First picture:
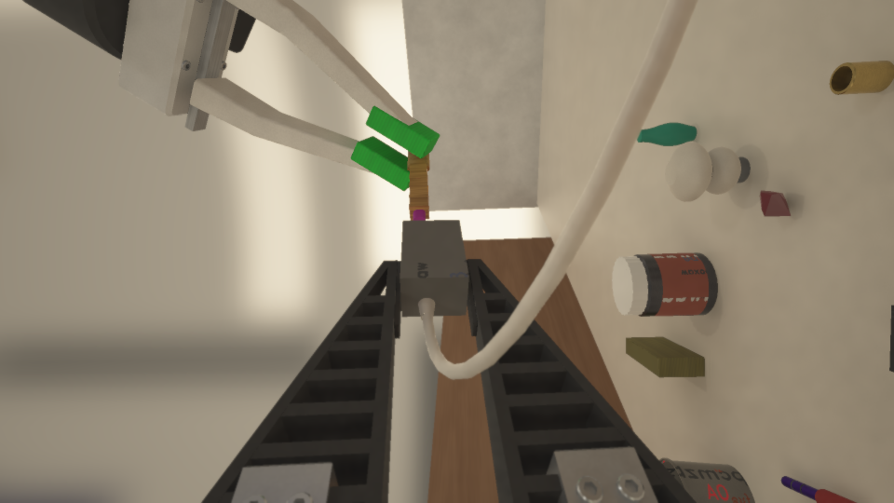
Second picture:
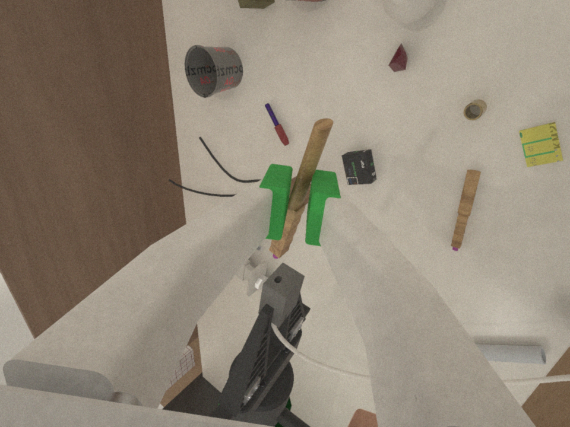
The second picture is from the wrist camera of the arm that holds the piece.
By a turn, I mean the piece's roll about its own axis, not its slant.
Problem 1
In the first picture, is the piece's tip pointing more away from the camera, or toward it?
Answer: Toward
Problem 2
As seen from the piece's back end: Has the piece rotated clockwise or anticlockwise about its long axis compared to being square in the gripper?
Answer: Clockwise
